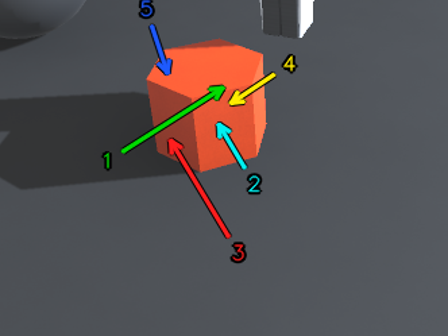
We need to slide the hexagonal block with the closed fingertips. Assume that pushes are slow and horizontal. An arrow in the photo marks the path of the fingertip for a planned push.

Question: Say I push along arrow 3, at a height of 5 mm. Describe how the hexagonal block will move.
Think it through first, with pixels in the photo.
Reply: The push goes from [228, 236] to [170, 140].
In the photo, it goes mostly up.
The center of mass is at [210, 102]. Projected to the push's height, it's at [212, 126].
The push's line passes left of the center of mass.
Pushing up, left of the center of mass, turns it clockwise.
Answer: It slides, and turns clockwise by about 40° (seen from above).
